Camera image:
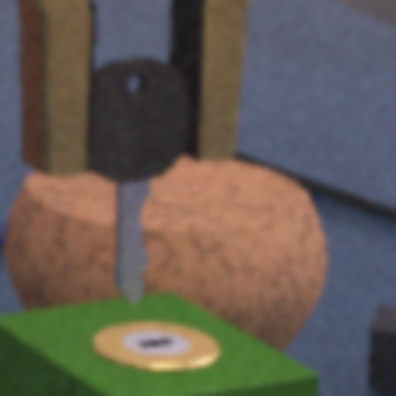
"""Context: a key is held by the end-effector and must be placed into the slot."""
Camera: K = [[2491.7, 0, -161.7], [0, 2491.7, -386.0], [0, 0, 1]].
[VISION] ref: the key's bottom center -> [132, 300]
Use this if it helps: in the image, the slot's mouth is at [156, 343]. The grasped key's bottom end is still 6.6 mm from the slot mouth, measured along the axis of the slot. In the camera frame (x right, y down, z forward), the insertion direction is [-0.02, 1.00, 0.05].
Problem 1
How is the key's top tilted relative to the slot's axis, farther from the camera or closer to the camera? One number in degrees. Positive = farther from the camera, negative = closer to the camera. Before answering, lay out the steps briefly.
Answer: If it were straight, the key would be seen about 72° from end-on
It's seen about 71° from end-on
Its top leans 72 - 71 = 1° closer to the camera, so its bottom points farther from the camera
So: -1

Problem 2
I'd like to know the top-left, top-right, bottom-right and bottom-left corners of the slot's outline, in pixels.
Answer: [135, 343], [167, 338], [176, 343], [144, 348]

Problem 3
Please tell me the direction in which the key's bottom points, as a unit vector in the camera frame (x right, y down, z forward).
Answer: [0.00, 1.00, 0.06]

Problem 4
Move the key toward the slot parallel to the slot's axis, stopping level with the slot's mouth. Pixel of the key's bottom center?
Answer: [131, 334]
